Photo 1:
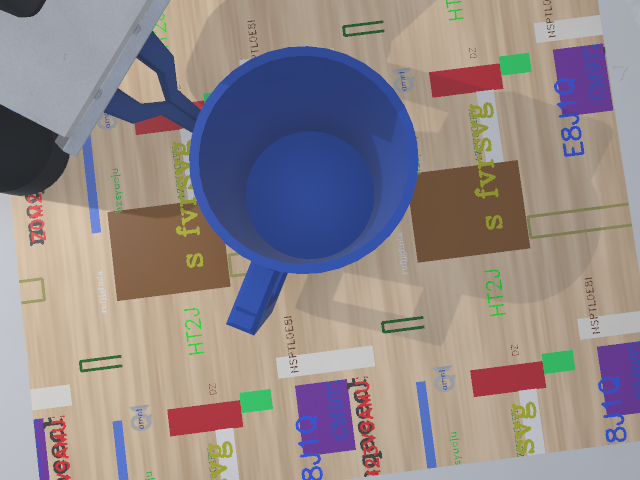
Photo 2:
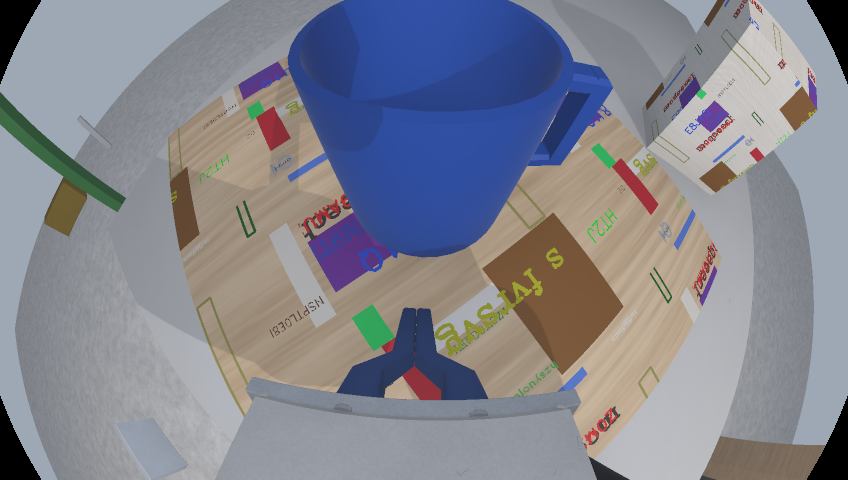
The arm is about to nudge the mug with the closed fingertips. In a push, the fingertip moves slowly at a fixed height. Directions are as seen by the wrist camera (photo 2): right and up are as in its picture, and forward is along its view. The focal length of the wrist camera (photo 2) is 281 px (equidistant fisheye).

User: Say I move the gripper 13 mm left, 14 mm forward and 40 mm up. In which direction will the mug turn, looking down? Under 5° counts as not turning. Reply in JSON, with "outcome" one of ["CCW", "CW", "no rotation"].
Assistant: {"outcome": "CW"}

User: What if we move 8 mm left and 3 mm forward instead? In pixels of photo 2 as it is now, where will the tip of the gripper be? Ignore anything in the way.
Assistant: (398, 315)
